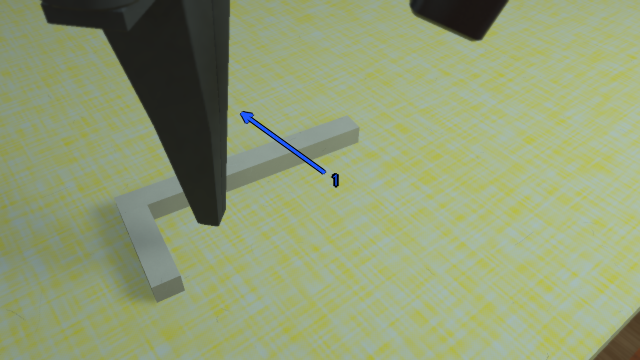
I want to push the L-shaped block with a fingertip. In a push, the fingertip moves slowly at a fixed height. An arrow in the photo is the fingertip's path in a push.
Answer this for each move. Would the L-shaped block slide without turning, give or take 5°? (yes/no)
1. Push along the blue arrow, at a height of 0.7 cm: no
